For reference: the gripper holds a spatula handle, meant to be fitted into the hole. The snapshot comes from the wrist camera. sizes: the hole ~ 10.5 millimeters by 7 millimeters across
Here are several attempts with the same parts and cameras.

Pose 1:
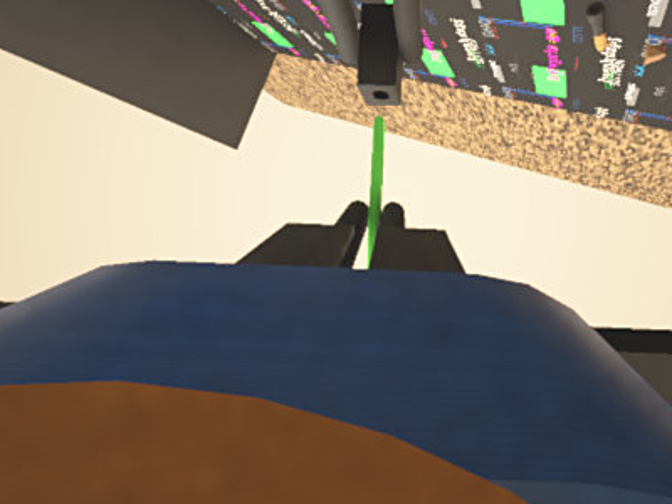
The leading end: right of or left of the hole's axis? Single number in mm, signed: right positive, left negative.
0.0
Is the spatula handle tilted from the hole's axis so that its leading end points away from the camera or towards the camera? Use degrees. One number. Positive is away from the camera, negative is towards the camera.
0
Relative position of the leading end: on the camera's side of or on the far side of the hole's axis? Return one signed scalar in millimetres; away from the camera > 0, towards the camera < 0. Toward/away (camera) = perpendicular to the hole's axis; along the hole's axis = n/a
-0.1
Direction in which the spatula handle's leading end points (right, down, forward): [0.04, -0.99, 0.11]

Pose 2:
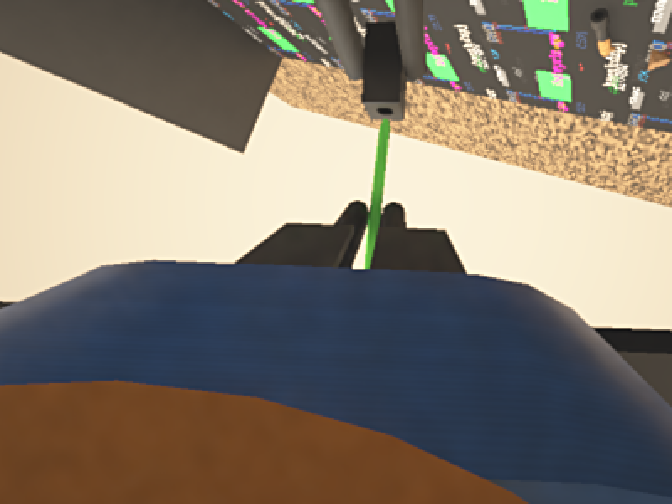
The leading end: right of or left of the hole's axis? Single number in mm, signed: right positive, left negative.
0.3
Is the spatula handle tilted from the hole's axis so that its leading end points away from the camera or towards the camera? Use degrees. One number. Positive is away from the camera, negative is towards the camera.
8
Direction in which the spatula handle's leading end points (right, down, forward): [0.09, -0.96, 0.26]

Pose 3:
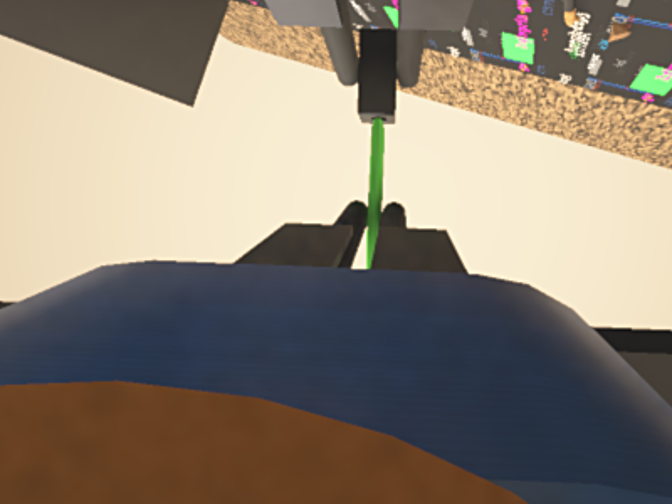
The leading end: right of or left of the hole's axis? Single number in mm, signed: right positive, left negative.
-0.2
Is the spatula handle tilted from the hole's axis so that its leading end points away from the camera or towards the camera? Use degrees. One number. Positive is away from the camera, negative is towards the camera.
15
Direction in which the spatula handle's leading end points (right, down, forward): [0.03, -0.97, 0.24]

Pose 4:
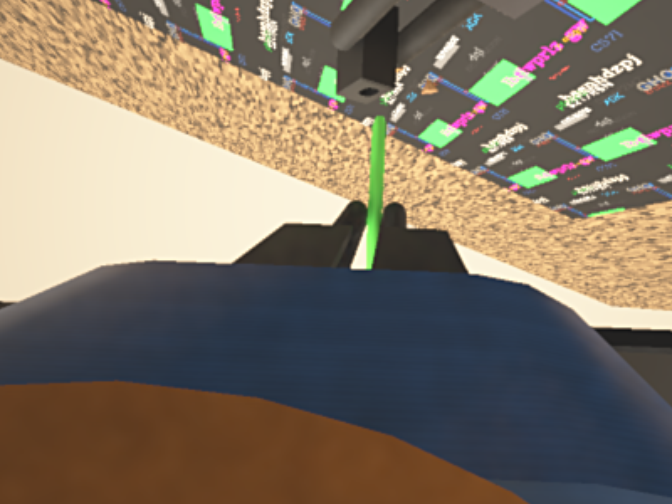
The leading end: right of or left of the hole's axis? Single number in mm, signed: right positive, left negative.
5.2
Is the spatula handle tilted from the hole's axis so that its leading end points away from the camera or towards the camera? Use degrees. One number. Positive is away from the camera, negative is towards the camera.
0
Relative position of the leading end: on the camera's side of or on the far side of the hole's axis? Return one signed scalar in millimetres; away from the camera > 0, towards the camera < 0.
3.4
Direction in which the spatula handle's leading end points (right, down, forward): [0.04, -0.99, 0.11]

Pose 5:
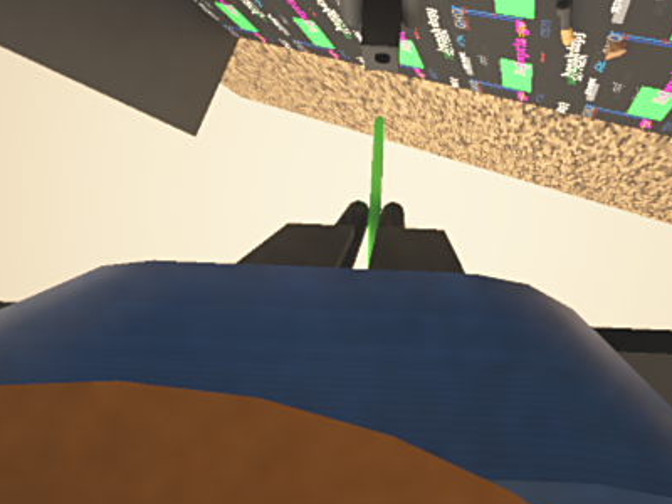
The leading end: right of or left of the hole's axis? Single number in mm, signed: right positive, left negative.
0.0
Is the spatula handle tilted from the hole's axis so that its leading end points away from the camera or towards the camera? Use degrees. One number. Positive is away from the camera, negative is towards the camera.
0
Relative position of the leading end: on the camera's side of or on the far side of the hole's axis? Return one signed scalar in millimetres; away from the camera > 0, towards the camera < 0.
0.0
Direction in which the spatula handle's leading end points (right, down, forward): [0.04, -0.99, 0.11]

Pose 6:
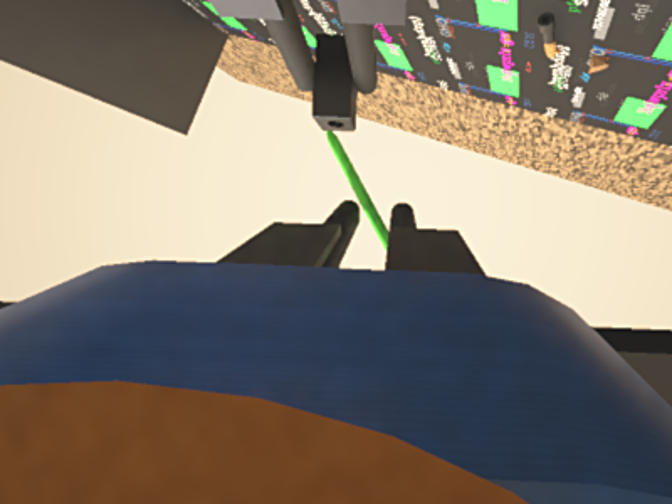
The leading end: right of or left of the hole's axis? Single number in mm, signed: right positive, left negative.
-2.7
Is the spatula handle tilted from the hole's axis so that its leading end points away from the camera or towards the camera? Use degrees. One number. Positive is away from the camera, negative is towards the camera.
21
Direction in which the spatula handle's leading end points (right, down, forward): [-0.47, -0.83, 0.29]

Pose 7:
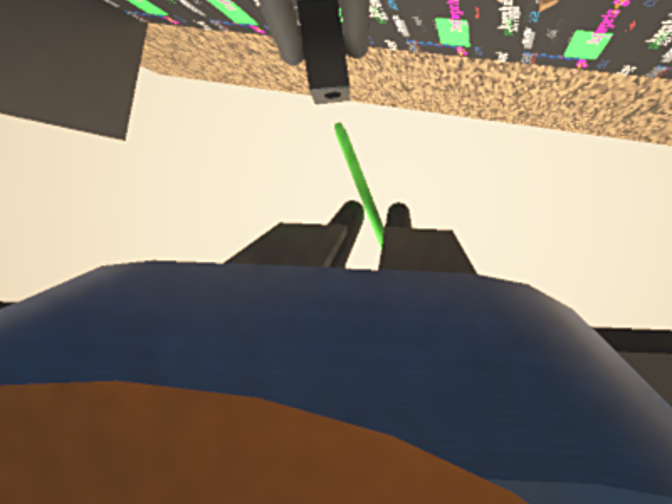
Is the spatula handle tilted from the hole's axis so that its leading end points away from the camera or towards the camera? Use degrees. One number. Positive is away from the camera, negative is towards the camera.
-8
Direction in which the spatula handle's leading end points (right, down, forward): [-0.35, -0.92, -0.17]
